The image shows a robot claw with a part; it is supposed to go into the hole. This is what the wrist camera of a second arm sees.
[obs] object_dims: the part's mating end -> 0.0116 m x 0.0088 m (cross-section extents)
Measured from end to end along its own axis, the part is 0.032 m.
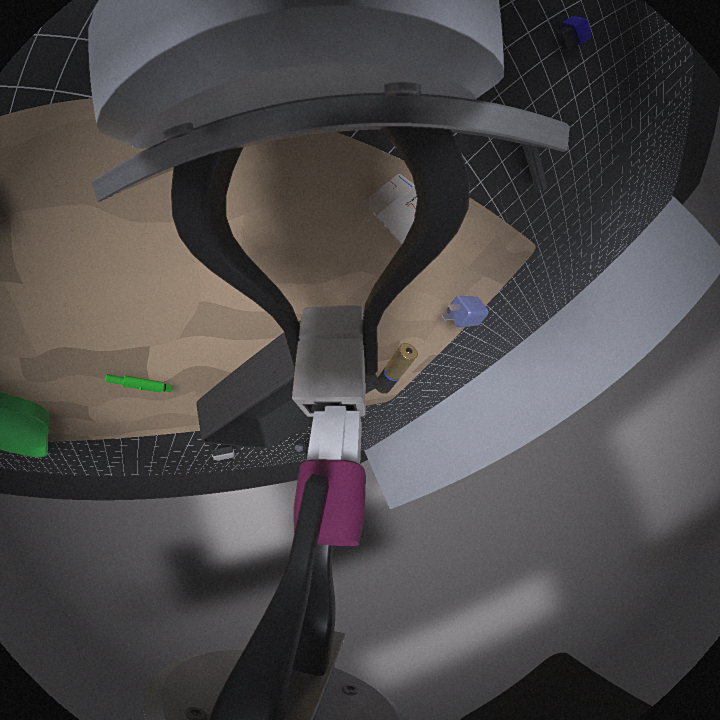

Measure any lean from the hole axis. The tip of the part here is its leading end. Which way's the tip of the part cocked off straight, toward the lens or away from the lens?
Away
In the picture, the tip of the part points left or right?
right
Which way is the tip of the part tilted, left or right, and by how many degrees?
Right, 4 degrees
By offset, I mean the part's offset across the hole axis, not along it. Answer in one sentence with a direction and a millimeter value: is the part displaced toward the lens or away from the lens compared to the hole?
It is displaced 1.5 mm away from the lens.
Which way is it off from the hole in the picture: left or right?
Right
